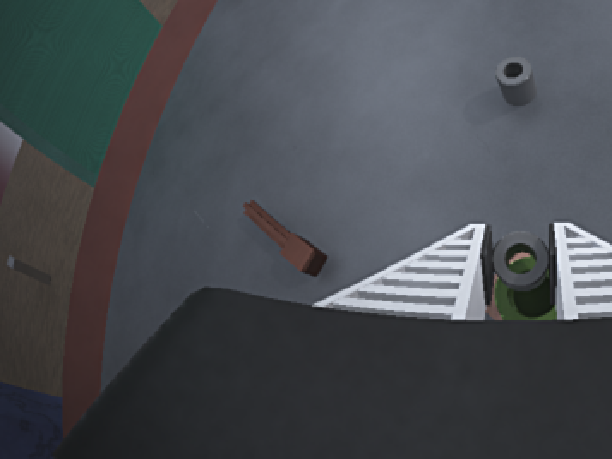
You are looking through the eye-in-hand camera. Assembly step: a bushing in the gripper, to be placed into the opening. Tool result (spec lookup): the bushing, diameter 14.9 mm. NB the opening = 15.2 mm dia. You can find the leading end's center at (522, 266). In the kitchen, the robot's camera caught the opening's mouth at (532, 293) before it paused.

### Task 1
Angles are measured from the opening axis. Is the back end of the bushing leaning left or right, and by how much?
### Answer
Right, 4°
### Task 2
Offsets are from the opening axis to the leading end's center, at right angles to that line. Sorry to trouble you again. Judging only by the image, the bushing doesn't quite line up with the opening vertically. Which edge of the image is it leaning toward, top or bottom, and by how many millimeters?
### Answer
Top, 7.6 mm
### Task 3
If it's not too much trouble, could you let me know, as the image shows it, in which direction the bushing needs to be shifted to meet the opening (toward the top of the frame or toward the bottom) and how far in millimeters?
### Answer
Toward the bottom of the frame, 7.6 mm
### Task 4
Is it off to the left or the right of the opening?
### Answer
left
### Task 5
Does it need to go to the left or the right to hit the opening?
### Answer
right
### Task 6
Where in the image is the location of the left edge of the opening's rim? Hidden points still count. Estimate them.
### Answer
(507, 293)
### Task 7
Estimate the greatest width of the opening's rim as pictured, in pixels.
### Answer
51 px
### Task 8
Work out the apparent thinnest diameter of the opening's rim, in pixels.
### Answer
48 px
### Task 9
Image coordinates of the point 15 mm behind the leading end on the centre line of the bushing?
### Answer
(520, 258)
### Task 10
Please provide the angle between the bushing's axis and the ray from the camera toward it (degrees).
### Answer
8 degrees
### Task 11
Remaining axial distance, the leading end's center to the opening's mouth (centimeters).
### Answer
Hard to tell from nearly end-on: probably 0.00 to 1.30 cm. A look from the side would help.
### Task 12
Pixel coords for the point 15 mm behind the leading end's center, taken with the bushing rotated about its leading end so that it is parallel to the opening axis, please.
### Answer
(516, 258)
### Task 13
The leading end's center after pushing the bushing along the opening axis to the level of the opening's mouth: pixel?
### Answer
(524, 268)
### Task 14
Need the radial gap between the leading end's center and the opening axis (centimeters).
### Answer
0.80 cm
